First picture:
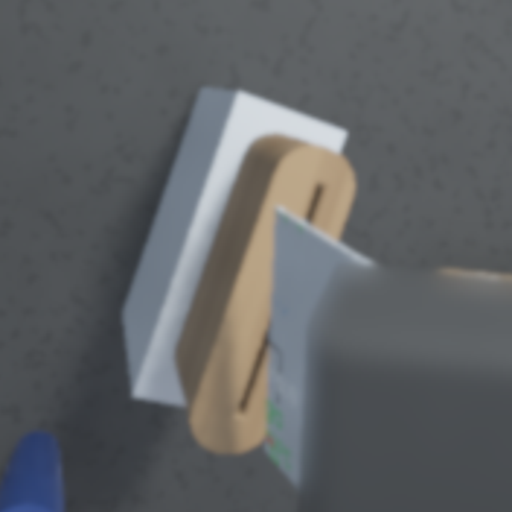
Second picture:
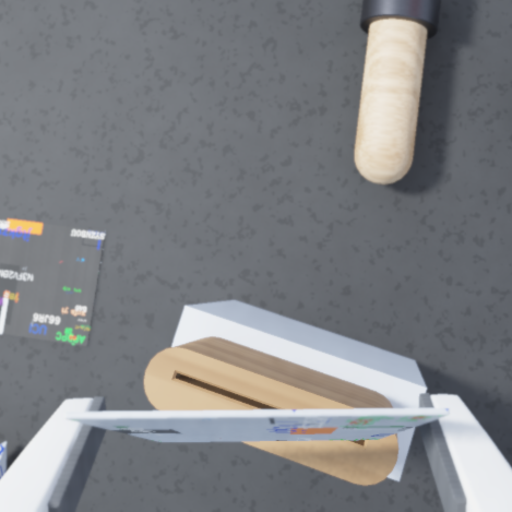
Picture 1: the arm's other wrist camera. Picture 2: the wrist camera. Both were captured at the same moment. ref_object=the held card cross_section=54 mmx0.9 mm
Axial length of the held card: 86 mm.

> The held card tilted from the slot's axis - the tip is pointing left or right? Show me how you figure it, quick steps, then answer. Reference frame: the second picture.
Tip at (269, 439)
50 mm back along its center line: (264, 427)
If it were straight, that would be at (227, 497)
The difference has a component of 34.0 px right
At about 5.34 px/mm, that's 34.0 / 5.34 = 6.4 mm
Its back end leans asin(6.4 / 50) = 7° that way, so its tip points left
Answer: Left
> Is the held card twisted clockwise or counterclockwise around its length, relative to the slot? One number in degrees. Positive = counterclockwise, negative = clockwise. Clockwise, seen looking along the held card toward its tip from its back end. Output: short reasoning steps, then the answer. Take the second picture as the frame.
Across its tip, its midline runs from (167, 440) to (371, 438)
Matched to the slot, that would run from (174, 405) to (367, 474)
So it's rolled about 19° counterclockwise
Answer: 19
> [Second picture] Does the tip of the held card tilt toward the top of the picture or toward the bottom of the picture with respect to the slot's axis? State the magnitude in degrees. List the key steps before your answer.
Tip at (269, 439)
50 mm back along its center line: (264, 427)
If it were straight, that would be at (227, 497)
The difference has a component of 67.8 px toward the top of the picture
At about 5.65 px/mm, that's 67.8 / 5.65 = 12.0 mm
Its back end leans asin(12.0 / 50) = 14° that way, so its tip points toward the bottom of the picture
Answer: 14° down
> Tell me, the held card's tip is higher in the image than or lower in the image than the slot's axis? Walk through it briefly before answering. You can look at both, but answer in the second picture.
Tip at (269, 439), slot at (267, 408)
Gap along the axis ≈ 14.9 mm
Pushed straight in, it lands at (277, 427)
Its miss has a component of 18.5 px toward the bottom of the picture
Scale that way ≈ 3.81 px/mm
Offset = 18.5 / 3.81 = 4.9 mm
Answer: Lower
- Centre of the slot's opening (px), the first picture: (280, 300)
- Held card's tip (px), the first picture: (271, 332)
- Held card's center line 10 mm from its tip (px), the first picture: (292, 352)
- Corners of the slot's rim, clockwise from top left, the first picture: (316, 187), (323, 189), (244, 413), (237, 412)
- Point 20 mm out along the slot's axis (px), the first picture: (300, 325)
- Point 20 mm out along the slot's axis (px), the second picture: (255, 422)
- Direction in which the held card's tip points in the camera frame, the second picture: [0.00, 0.37, 0.93]
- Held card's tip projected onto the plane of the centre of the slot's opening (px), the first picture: (258, 314)
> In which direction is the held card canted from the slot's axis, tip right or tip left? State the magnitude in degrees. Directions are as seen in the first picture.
13° left
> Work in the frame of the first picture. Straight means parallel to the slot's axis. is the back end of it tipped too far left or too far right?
right
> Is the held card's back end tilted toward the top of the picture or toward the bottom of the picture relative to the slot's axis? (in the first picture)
Down
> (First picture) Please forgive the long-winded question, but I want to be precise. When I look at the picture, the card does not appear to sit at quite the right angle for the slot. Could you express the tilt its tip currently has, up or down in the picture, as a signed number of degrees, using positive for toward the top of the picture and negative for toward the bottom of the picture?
+8°
